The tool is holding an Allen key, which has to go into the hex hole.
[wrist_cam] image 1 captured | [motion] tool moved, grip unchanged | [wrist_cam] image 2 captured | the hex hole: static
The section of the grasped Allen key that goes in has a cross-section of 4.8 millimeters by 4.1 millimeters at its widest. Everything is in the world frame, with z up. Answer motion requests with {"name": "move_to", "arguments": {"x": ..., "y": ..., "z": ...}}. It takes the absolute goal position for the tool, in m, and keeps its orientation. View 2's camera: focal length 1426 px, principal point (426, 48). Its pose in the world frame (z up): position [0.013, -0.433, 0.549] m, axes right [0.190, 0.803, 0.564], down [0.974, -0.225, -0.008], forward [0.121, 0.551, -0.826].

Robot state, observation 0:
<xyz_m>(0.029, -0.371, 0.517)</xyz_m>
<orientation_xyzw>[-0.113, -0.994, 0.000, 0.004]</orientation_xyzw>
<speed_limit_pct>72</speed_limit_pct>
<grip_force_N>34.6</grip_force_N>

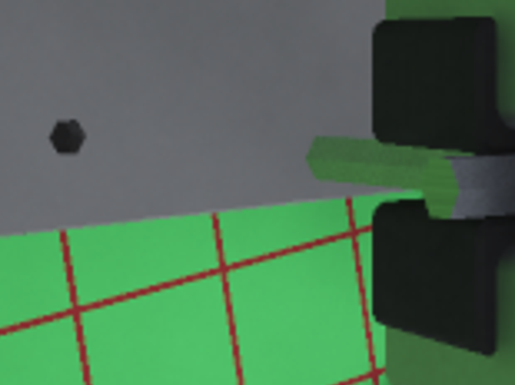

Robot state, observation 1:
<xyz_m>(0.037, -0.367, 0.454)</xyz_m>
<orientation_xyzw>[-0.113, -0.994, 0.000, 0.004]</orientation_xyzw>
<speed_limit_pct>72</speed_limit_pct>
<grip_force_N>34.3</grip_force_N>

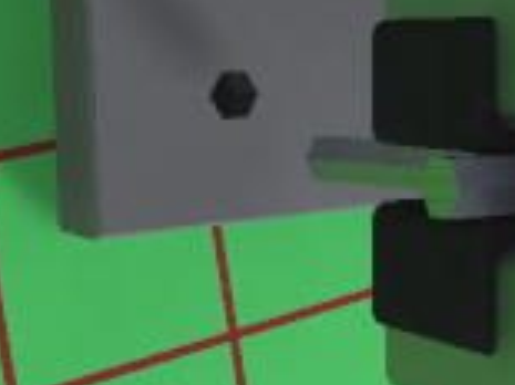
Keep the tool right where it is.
{"name": "move_to", "arguments": {"x": 0.037, "y": -0.367, "z": 0.454}}
